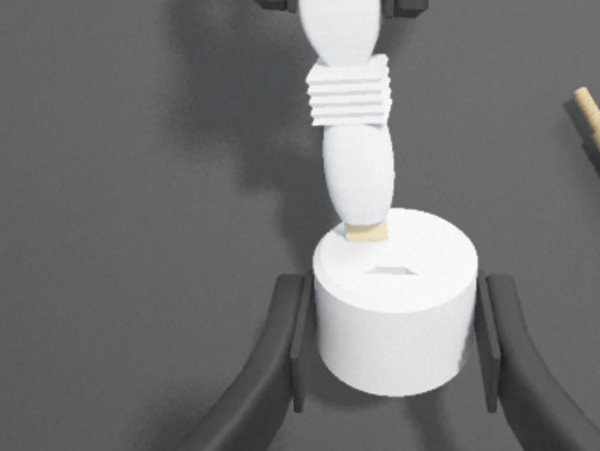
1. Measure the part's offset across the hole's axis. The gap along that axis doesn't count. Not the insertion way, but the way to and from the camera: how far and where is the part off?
10 mm too far from the camera
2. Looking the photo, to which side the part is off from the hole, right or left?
Left
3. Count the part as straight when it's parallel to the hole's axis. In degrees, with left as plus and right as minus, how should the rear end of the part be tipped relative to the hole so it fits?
-5°
